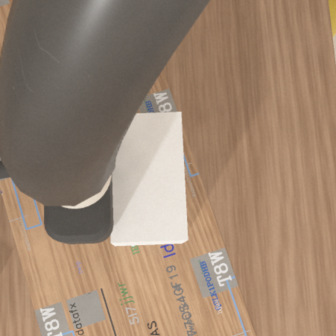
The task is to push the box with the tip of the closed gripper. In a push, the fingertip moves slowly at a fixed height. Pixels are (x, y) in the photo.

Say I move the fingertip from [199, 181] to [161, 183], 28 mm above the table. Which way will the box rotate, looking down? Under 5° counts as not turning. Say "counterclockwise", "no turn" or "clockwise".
no turn
